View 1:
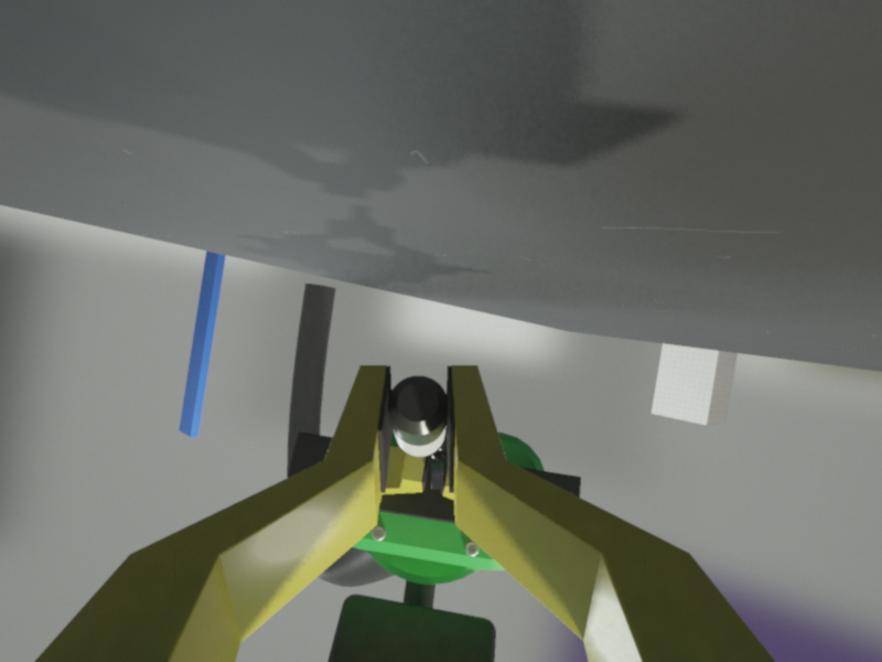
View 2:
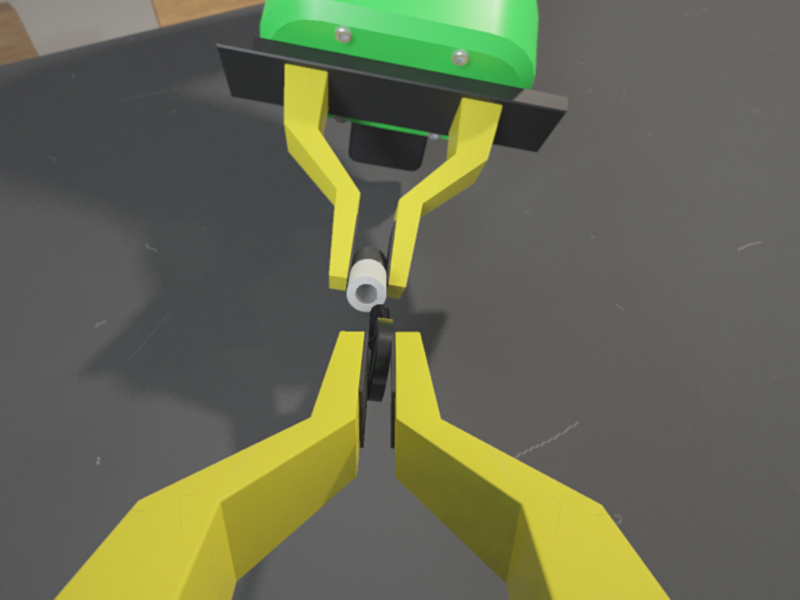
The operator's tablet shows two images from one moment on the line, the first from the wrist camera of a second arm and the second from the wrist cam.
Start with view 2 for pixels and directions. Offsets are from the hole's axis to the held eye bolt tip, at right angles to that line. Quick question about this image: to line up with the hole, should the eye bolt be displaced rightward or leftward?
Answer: It should be displaced leftward.

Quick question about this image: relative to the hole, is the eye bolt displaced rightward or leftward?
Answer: It's displaced rightward.

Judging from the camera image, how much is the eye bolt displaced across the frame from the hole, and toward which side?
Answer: 3.6 mm toward the right
